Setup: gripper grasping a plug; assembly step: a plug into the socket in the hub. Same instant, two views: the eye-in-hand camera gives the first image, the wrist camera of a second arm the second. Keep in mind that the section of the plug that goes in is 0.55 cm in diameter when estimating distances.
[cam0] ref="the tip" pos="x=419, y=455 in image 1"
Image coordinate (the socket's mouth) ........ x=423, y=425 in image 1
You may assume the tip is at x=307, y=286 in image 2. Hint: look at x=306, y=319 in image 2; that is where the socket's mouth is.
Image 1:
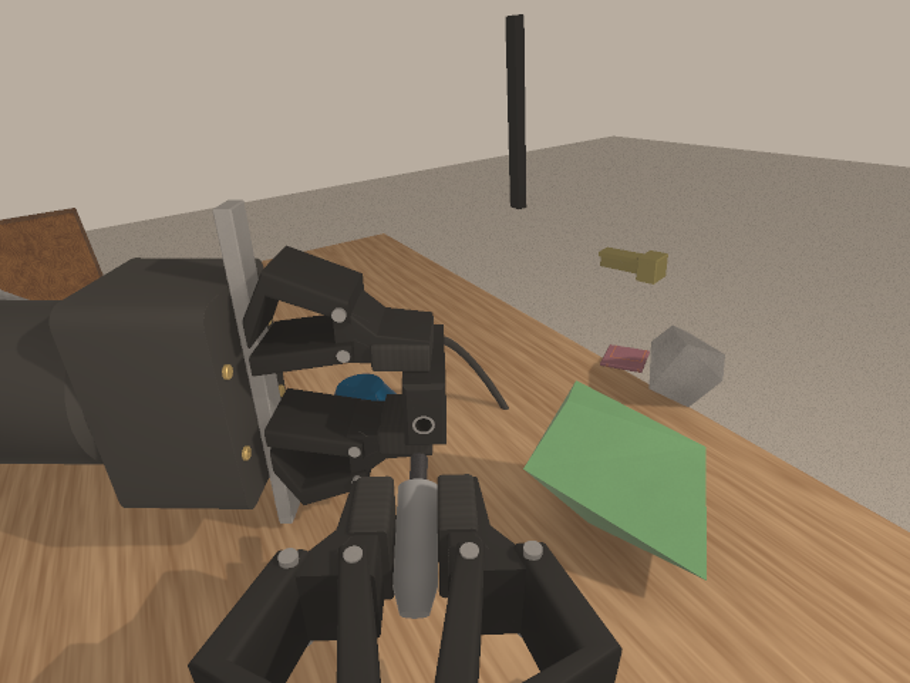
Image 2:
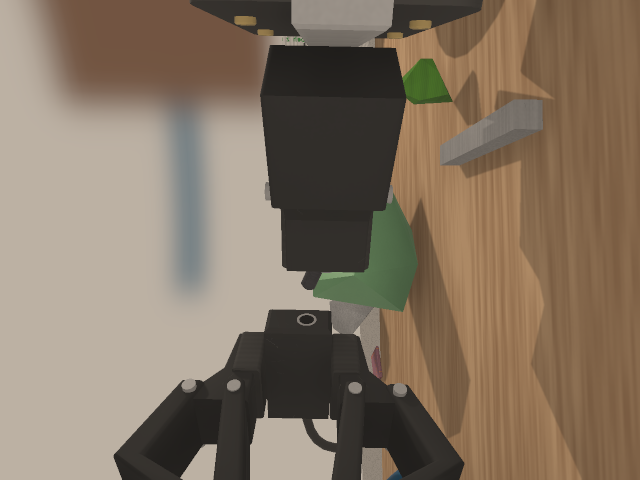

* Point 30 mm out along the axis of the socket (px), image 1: x=422, y=487
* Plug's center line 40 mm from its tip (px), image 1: x=415, y=589
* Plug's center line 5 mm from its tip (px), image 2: x=312, y=276
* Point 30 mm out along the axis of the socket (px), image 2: x=307, y=250
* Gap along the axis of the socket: 16 mm
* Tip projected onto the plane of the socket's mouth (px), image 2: x=306, y=321
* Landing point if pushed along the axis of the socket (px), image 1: x=420, y=425
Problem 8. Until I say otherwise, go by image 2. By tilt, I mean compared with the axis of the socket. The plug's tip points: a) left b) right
a
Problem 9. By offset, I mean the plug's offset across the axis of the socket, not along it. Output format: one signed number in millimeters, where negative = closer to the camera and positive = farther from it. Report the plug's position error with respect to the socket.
-1
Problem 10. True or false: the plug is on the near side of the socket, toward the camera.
True
